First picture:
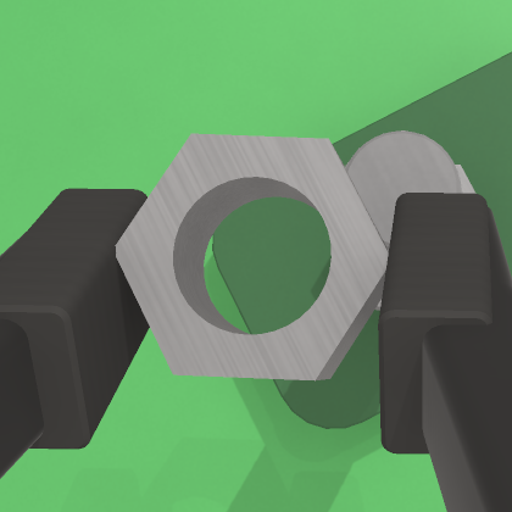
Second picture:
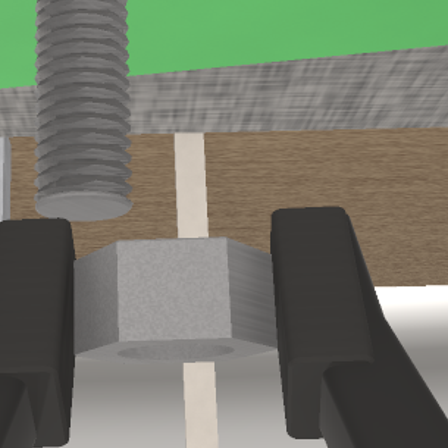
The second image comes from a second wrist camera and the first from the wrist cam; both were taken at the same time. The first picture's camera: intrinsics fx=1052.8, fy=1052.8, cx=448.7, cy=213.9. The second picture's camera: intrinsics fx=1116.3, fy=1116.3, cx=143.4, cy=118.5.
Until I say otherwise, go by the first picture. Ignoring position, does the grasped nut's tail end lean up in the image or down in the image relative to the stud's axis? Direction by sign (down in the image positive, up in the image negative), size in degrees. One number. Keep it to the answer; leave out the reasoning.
0

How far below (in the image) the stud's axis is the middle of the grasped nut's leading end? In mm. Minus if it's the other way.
11.2

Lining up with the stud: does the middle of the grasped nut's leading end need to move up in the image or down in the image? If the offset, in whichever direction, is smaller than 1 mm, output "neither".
Up
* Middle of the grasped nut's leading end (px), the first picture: (274, 266)
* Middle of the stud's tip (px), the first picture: (400, 188)
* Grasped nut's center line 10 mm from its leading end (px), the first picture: (258, 258)
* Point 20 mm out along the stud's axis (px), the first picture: (391, 158)
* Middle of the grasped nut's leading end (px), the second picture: (172, 257)
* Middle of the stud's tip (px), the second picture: (83, 210)
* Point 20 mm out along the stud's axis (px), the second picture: (84, 337)
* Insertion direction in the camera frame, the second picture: [-0.03, -0.95, 0.33]
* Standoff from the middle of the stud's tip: 10.6 mm
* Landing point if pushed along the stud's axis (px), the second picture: (169, 187)
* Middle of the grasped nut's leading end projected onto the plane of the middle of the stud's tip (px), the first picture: (288, 274)

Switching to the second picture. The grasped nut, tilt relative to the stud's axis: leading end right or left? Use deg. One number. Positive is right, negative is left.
0
